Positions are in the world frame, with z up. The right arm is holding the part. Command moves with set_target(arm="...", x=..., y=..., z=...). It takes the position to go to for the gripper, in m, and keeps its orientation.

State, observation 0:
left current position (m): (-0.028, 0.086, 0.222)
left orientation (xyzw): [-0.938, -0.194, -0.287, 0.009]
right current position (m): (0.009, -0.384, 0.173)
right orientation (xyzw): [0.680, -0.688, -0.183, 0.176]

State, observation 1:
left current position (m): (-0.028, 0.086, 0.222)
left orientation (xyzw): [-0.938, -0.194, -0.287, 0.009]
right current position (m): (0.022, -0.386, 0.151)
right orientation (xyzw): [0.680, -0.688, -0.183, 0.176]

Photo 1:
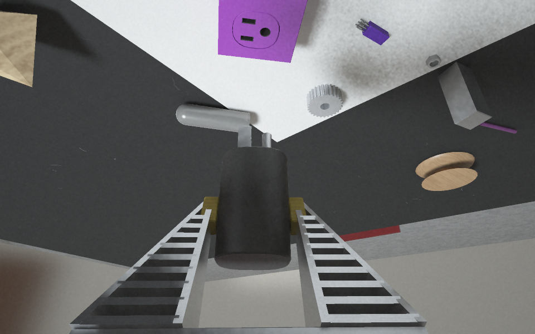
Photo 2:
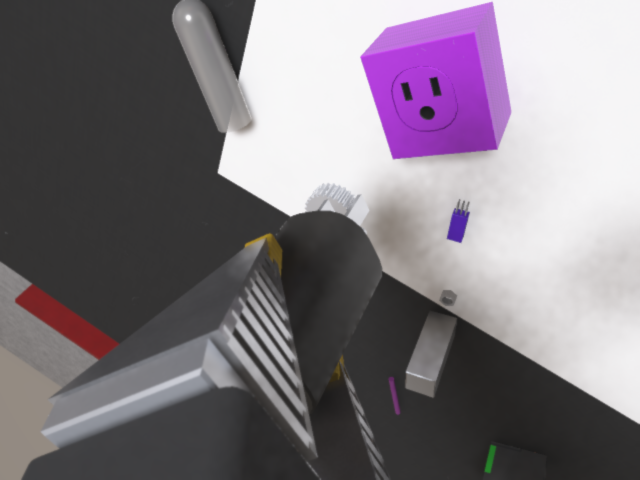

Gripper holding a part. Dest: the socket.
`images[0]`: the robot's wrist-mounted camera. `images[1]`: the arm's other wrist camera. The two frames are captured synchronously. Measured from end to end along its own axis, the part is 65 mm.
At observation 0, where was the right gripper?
(0.009, -0.384, 0.173)
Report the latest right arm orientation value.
[0.680, -0.688, -0.183, 0.176]
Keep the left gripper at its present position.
set_target(arm="left", x=-0.028, y=0.086, z=0.222)
